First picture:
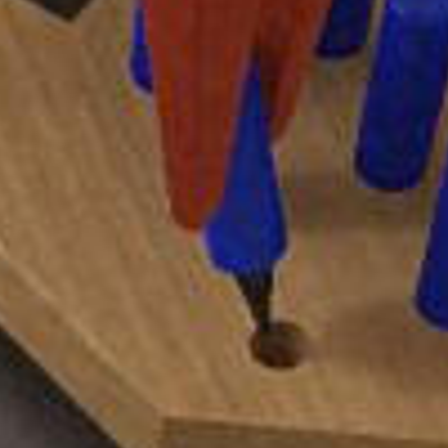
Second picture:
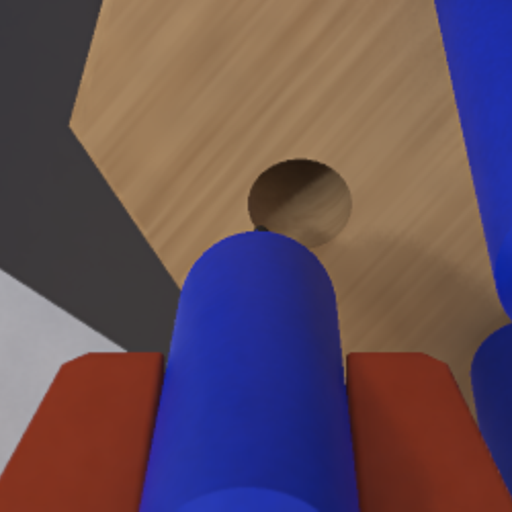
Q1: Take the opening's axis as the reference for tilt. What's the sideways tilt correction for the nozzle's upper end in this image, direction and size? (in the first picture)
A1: Right, 16°

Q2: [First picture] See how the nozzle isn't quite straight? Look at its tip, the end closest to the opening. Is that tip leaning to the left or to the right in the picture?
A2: Right

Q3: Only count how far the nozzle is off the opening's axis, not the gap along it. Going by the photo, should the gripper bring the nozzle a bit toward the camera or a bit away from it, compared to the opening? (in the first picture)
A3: A bit away from the camera, 2.7 mm.

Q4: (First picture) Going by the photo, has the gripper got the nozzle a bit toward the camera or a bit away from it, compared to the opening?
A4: A bit toward the camera, 2.7 mm.

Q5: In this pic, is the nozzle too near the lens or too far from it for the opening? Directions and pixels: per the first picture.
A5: Too near

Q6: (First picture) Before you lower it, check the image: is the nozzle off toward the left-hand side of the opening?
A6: Yes

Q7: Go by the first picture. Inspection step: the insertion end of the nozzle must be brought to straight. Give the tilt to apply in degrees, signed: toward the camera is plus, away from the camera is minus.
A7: -8°
